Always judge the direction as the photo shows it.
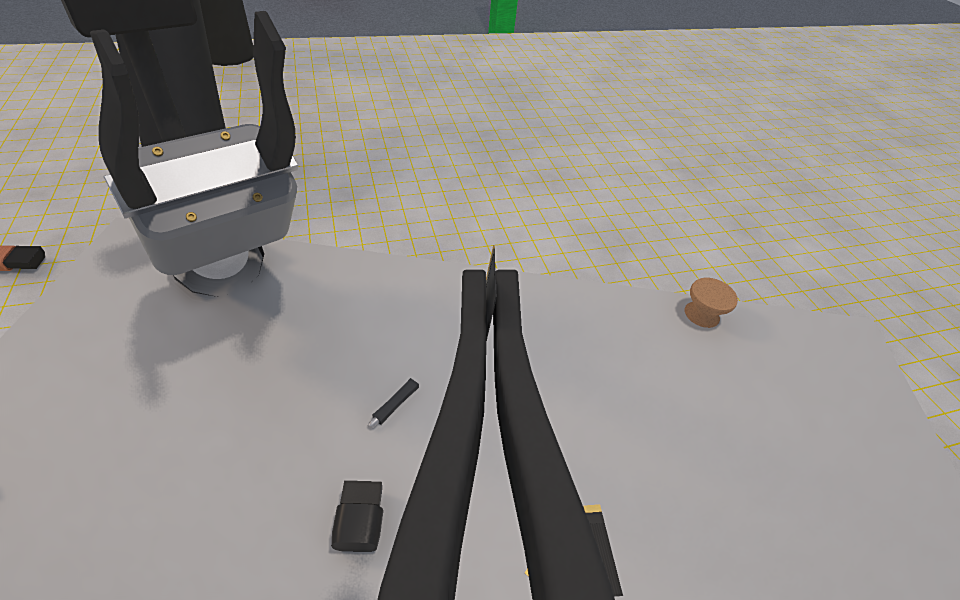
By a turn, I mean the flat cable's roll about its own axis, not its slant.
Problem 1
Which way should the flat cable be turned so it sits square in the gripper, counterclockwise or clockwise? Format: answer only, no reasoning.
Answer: Counterclockwise

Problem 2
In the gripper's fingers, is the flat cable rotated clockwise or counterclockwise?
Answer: Clockwise
